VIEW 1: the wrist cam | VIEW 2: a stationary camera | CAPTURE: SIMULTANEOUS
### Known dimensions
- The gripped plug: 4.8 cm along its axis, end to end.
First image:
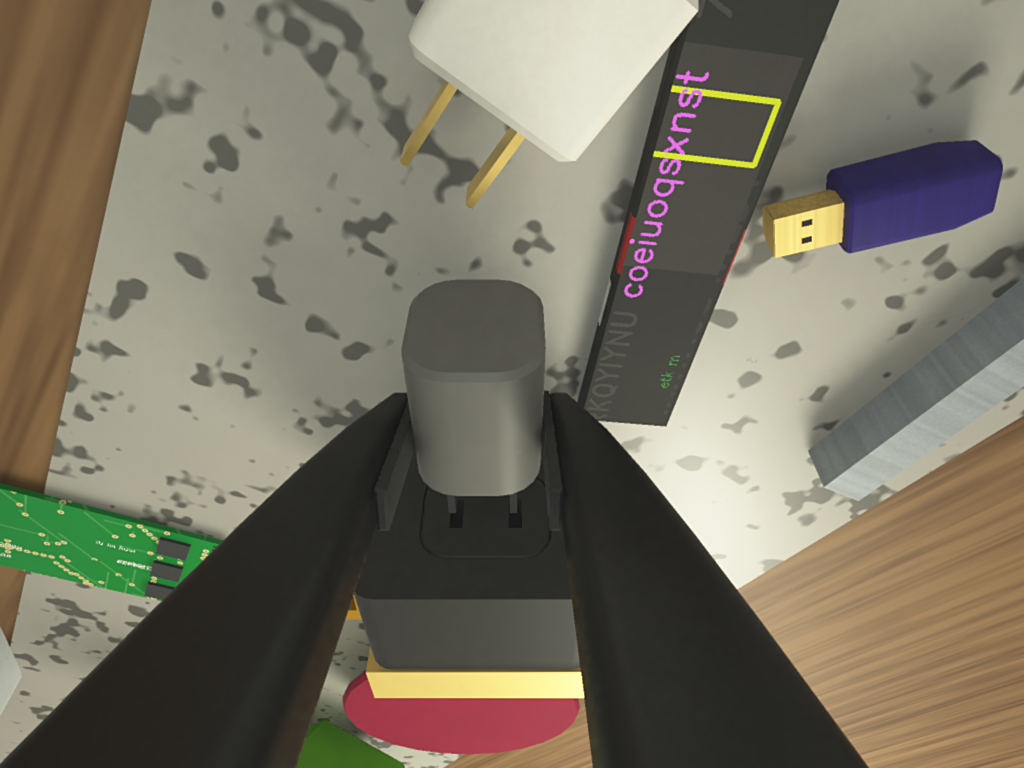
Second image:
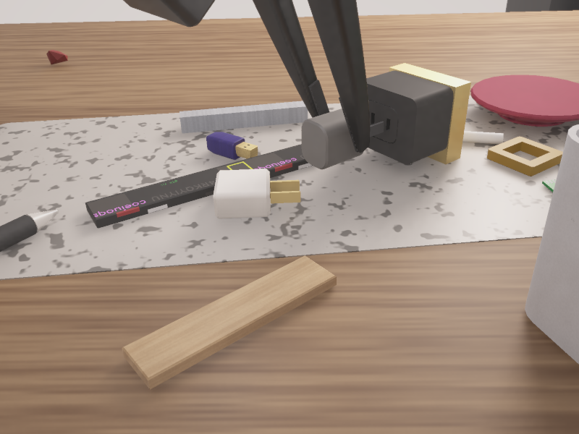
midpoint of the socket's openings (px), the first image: (486, 513)
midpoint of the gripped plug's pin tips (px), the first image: (483, 501)
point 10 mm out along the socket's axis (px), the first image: (484, 484)
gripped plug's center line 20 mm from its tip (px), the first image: (480, 438)
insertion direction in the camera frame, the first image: [0.00, 0.73, 0.68]
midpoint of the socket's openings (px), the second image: (380, 121)
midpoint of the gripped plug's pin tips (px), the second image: (375, 123)
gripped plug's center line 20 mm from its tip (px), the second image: (350, 132)
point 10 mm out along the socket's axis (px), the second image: (368, 126)
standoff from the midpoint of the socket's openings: 4 mm
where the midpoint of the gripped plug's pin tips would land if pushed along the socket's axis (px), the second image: (380, 121)
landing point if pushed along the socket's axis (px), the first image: (484, 514)

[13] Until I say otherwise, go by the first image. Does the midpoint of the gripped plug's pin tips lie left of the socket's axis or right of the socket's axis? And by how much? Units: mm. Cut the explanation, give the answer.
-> 0 mm

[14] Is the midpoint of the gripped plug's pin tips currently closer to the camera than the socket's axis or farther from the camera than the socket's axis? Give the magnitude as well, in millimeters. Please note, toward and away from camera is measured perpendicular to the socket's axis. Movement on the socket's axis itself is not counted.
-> 0 mm

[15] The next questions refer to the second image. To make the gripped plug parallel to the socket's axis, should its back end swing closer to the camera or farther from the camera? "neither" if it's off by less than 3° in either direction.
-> neither
